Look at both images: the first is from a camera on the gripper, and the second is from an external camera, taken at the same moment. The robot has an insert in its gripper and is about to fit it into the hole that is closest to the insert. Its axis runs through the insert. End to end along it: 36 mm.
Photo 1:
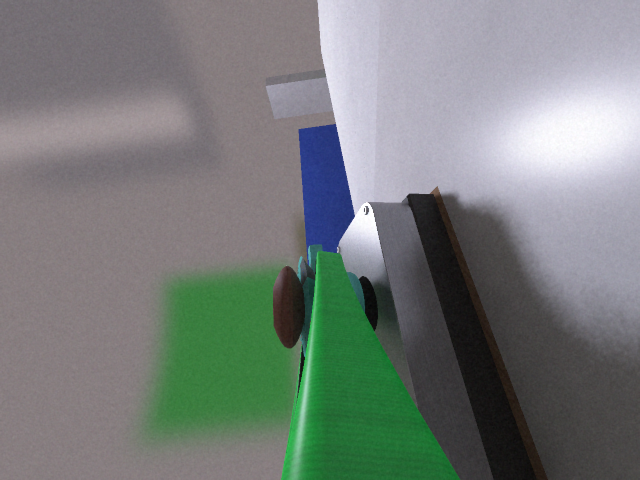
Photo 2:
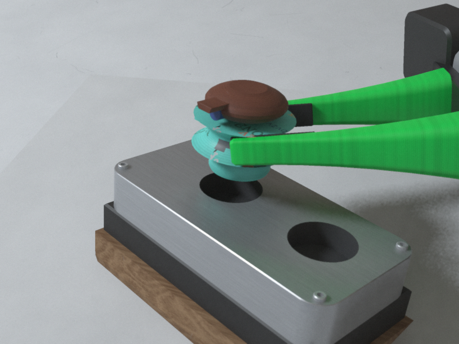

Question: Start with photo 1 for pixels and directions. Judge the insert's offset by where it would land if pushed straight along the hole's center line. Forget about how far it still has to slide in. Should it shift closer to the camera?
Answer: No

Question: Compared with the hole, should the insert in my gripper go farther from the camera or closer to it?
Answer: It should go farther from the camera.

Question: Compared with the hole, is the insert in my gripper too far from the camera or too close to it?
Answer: It's too close to the camera.

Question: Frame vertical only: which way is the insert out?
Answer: Toward the top

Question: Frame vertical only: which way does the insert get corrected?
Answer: Toward the bottom

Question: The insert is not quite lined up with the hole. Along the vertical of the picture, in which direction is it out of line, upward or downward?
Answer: Upward
